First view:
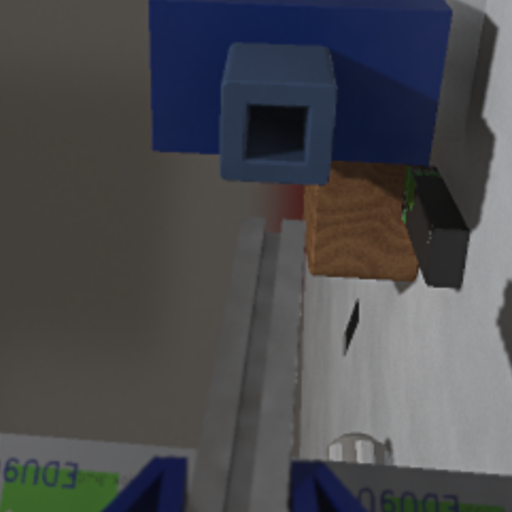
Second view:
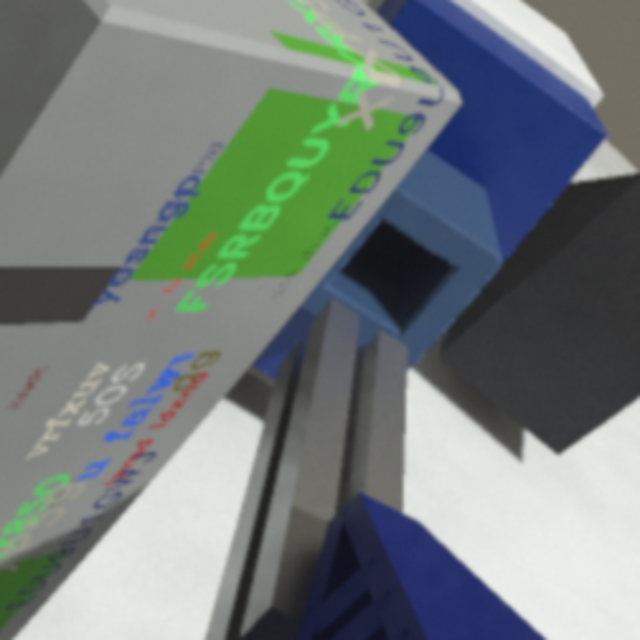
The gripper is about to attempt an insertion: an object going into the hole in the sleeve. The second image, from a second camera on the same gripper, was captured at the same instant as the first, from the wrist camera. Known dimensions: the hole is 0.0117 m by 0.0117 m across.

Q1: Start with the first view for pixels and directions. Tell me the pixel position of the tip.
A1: x=273, y=243
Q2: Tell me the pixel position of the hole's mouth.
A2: x=276, y=135
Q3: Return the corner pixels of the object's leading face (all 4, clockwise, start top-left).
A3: x=242, y=216, x=306, y=221, x=303, y=269, x=242, y=264
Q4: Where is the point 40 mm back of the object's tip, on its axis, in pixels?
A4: x=245, y=467
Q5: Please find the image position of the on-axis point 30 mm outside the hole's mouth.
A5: x=274, y=220
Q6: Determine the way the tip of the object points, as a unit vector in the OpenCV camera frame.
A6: [0.15, -0.49, 0.86]
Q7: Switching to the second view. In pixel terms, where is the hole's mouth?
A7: x=391, y=277
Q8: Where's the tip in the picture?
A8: x=343, y=356
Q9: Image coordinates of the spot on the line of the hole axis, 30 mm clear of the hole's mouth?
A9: x=395, y=405
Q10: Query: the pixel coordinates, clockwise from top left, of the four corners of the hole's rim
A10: x=381, y=221, x=454, y=268, x=400, y=331, x=328, y=286
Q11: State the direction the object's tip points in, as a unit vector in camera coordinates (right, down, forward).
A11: [0.11, -0.17, 0.98]
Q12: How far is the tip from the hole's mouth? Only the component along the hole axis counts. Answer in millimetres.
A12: 26 mm
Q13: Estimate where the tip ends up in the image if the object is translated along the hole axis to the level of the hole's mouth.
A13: x=347, y=251
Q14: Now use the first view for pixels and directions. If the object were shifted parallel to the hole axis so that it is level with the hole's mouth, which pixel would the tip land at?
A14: x=275, y=166
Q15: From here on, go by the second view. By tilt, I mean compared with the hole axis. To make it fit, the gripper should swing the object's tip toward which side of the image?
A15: Left
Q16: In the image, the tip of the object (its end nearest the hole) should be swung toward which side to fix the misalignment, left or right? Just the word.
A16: left
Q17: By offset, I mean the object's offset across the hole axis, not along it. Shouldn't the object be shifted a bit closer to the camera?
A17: No
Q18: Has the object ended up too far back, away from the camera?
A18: No
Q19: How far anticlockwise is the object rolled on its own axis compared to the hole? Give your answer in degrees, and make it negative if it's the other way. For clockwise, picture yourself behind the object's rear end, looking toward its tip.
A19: 1
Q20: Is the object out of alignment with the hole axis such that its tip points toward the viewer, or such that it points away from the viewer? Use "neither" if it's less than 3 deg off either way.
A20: away
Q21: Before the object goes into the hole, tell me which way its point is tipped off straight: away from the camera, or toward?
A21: Away
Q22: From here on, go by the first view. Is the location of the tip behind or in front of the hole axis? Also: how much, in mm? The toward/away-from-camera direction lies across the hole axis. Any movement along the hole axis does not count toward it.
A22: behind, 7 mm
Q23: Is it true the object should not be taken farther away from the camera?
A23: Yes
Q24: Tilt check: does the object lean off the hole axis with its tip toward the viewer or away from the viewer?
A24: toward
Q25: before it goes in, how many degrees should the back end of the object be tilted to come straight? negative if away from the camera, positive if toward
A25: +5°
